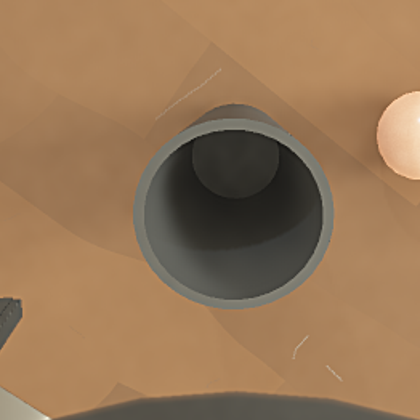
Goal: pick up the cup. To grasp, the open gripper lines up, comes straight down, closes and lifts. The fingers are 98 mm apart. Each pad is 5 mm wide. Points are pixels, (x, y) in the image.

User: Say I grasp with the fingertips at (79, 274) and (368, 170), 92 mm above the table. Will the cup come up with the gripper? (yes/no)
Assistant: no
